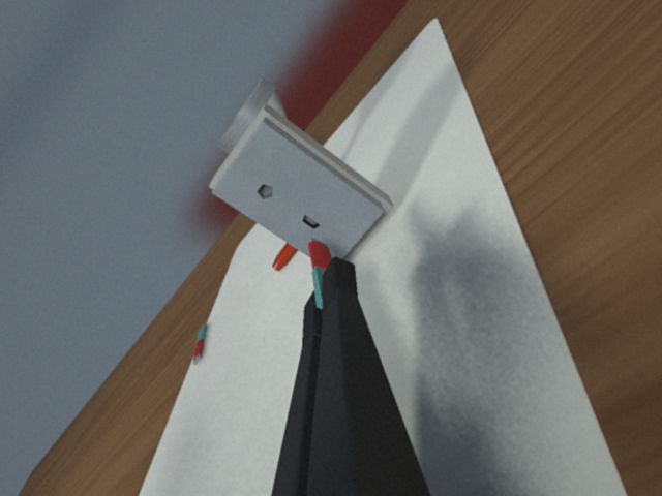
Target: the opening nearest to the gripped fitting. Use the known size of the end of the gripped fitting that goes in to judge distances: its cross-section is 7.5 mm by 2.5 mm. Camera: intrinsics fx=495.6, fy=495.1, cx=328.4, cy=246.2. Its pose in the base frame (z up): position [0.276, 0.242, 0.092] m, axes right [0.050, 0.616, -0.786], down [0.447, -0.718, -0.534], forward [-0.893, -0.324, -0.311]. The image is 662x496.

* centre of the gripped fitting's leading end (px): x=317, y=242
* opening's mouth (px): x=310, y=222
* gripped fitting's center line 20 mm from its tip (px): x=323, y=264
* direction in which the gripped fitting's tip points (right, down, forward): [-0.12, -0.40, 0.91]
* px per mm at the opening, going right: 2.3
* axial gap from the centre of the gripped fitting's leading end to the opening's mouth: 25.3 mm
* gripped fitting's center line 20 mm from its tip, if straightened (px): x=319, y=267
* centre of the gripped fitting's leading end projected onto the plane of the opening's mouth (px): x=315, y=217
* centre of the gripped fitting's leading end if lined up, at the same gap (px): x=311, y=248
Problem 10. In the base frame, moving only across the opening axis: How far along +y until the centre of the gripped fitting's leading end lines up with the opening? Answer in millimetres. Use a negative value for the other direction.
-3.4
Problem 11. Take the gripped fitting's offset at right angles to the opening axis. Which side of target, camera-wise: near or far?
Near.
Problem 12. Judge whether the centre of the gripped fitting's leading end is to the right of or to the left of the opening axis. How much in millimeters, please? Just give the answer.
right, 2.5 mm
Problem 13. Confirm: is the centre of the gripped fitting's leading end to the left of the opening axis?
no
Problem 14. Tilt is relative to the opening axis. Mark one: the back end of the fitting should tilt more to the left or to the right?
left
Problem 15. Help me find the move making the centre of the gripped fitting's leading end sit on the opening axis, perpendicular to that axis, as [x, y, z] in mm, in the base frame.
[0.0, -3.4, 0.4]
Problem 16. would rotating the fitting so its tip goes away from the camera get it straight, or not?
no
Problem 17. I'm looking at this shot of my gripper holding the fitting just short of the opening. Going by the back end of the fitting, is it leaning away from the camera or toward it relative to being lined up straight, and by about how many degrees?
Toward the camera, 3°
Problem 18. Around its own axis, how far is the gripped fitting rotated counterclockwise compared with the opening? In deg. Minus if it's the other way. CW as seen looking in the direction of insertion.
10
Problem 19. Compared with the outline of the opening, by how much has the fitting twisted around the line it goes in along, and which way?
Anticlockwise, 10°.
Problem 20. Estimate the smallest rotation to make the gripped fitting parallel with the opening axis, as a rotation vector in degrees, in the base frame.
[0, -1, -5]
